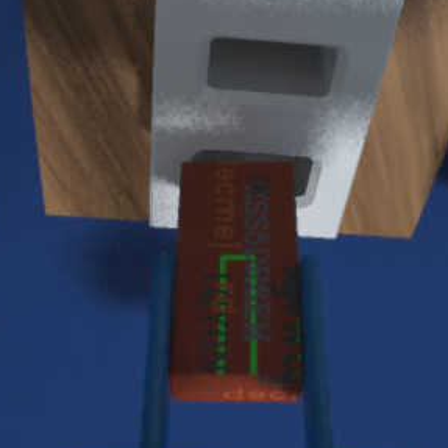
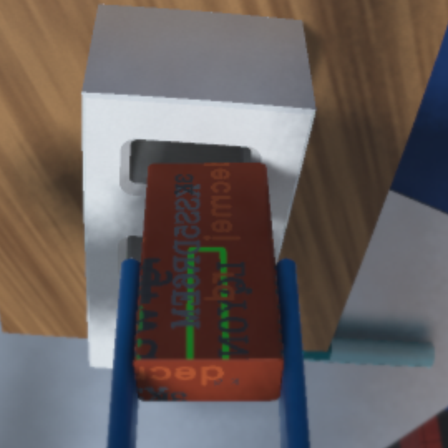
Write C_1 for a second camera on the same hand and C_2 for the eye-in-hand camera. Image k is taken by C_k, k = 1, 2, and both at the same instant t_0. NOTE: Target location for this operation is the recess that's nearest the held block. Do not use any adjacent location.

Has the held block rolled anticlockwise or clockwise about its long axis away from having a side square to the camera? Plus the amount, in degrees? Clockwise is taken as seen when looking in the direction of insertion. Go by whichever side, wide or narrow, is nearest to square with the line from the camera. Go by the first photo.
0°

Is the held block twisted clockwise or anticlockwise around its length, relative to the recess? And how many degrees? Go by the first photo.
anticlockwise, 6°

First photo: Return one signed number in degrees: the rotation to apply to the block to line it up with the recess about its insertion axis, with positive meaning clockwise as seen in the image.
6

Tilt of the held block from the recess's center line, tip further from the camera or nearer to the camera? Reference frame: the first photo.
nearer

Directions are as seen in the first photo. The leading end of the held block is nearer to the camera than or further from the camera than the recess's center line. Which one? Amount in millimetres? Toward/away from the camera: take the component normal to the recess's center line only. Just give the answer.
nearer, 2.1 mm

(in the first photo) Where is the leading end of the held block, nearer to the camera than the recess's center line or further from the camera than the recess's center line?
nearer

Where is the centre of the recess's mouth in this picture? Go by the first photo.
[254, 179]

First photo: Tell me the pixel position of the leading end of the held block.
[237, 178]

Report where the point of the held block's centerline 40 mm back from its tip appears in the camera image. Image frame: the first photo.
[236, 350]

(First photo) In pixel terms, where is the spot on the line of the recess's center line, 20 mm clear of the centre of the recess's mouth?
[256, 253]

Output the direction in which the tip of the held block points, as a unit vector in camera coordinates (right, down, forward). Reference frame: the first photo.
[0.01, -0.81, 0.58]

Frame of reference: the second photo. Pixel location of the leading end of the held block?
[207, 184]

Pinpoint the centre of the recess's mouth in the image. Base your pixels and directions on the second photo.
[189, 171]

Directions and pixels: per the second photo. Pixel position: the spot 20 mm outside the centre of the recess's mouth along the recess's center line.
[187, 249]

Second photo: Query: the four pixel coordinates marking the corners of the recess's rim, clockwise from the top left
[129, 145], [253, 153], [244, 196], [128, 189]

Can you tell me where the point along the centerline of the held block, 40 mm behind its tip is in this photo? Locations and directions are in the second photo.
[208, 344]

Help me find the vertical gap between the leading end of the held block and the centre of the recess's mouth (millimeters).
1.6 mm

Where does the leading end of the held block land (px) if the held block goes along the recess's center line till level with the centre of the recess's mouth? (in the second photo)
[207, 178]

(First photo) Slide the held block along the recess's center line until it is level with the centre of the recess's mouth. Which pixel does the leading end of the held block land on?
[237, 173]
